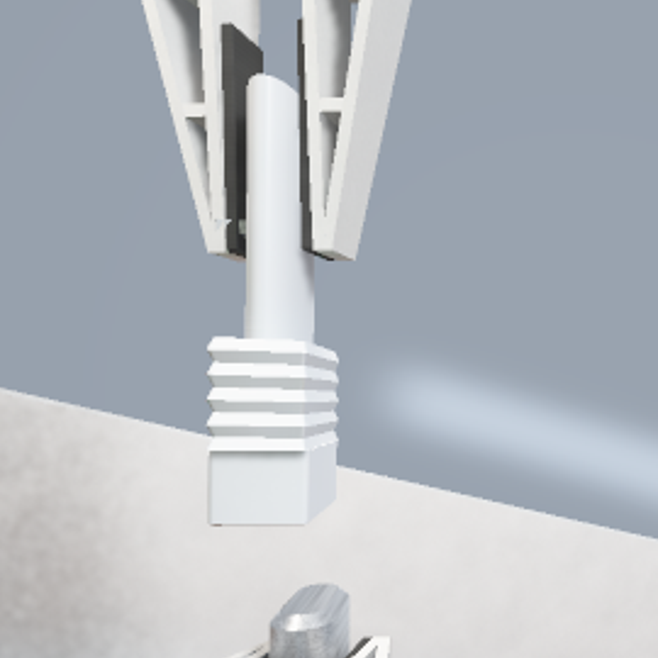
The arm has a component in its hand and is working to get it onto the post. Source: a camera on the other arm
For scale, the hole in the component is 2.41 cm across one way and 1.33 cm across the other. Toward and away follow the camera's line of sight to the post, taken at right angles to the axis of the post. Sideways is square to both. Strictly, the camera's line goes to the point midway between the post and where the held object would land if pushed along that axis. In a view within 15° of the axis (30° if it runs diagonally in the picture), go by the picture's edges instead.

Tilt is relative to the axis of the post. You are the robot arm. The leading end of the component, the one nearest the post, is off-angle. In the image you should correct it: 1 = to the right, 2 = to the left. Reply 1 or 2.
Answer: 1

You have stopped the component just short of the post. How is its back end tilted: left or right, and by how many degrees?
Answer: Right, 2°

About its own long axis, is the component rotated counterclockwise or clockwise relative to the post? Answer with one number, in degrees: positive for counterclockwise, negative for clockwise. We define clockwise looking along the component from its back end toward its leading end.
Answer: 1

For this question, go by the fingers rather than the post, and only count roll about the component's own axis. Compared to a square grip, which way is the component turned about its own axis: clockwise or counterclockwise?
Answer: counterclockwise

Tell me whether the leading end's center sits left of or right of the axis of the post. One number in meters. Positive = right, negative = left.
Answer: -0.0053

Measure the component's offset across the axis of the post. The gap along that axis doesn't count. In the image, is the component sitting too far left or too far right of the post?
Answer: Left

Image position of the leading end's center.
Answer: (279, 511)

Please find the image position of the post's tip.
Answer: (311, 598)

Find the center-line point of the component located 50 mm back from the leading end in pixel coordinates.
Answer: (282, 241)

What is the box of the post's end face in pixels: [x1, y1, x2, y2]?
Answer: [283, 583, 337, 615]

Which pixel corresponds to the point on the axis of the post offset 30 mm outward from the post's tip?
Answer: (308, 440)

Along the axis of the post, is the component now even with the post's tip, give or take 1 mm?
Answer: no

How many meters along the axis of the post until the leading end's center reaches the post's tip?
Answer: 0.0167 m

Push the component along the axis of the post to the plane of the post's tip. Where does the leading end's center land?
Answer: (281, 600)

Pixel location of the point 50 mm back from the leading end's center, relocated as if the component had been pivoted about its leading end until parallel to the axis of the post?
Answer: (274, 239)
